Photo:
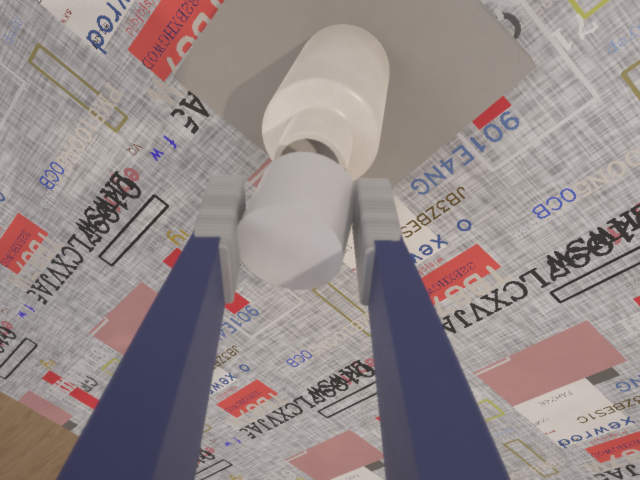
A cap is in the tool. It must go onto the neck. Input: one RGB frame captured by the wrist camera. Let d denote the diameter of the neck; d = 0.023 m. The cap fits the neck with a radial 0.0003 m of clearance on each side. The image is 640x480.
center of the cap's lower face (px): [309, 193]
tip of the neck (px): [309, 166]
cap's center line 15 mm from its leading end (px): [296, 226]
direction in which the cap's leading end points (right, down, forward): [0.19, -0.64, 0.74]
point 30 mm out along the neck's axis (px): [289, 222]
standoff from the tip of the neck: 15.8 mm
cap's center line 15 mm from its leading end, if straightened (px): [298, 224]
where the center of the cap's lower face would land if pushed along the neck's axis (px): [318, 166]

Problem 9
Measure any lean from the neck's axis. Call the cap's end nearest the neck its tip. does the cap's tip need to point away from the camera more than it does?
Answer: yes

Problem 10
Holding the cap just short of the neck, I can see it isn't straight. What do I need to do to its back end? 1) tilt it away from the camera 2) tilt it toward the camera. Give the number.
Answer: 2

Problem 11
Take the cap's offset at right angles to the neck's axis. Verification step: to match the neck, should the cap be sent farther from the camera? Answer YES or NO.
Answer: YES

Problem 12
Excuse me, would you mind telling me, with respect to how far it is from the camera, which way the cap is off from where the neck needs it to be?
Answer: Too near the camera
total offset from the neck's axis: 2.8 mm
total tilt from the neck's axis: 4 deg
